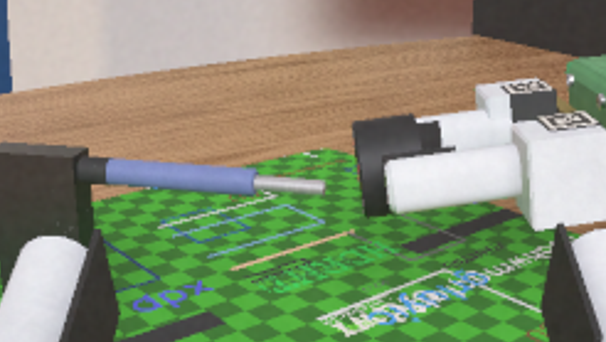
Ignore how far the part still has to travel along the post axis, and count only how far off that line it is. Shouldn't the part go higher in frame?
No
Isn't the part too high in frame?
Yes
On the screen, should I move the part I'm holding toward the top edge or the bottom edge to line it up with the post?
bottom
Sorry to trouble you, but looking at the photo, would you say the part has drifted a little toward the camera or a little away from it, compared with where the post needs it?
away
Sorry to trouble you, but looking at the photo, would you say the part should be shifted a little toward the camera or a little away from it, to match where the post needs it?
toward
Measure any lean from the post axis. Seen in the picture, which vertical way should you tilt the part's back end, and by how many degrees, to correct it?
Down, 13°
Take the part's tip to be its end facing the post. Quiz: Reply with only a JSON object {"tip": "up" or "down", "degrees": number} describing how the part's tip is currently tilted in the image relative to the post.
{"tip": "down", "degrees": 13}
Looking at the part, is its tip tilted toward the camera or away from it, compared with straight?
toward
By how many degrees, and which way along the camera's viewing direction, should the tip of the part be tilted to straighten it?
9° away from the camera
